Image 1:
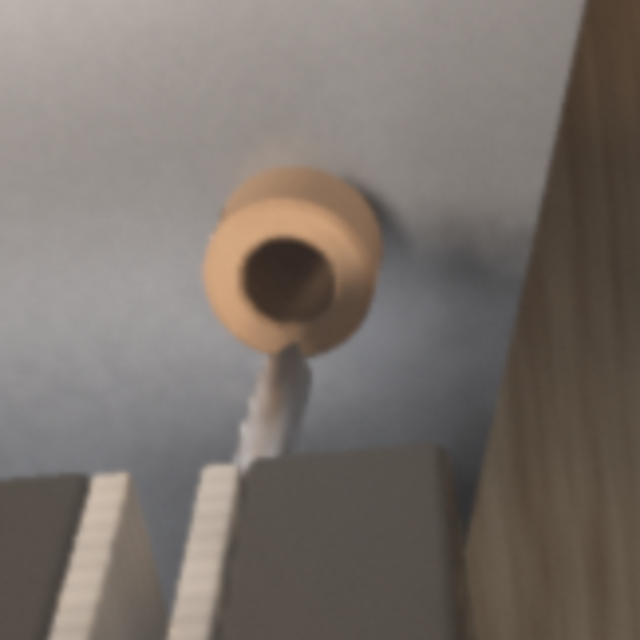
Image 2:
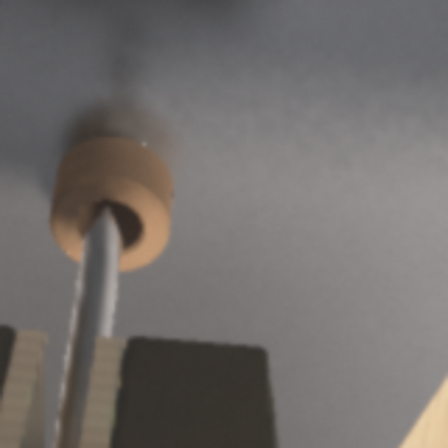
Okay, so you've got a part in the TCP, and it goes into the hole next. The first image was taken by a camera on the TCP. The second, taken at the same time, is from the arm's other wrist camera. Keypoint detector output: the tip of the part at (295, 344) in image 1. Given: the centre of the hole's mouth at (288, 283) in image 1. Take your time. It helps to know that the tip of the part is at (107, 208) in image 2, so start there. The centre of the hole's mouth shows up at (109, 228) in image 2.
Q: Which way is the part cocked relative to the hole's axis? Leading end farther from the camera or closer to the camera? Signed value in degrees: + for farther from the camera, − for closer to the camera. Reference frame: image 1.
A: 0
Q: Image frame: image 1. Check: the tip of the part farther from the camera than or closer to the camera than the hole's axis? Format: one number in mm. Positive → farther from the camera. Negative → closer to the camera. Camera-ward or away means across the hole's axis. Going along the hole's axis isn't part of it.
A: 2.8
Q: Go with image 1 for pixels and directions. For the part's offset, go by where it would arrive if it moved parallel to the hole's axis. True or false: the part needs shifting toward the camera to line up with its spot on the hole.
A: True
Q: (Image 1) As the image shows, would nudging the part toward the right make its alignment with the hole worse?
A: Yes
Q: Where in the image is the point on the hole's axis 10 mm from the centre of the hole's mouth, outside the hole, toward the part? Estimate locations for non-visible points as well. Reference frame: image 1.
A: (266, 354)
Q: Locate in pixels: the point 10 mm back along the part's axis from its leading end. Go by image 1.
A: (273, 419)
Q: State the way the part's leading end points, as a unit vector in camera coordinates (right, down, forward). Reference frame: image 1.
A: [-0.03, -0.51, 0.86]
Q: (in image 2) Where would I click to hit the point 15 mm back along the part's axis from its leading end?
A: (90, 332)
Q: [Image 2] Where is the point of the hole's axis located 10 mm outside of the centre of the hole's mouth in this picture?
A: (99, 307)
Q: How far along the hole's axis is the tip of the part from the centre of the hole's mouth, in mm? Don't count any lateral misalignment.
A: 1.6 mm
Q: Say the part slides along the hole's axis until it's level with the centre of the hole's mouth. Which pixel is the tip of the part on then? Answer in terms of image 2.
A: (109, 196)
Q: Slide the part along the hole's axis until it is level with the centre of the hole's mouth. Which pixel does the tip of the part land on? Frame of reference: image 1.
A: (298, 333)
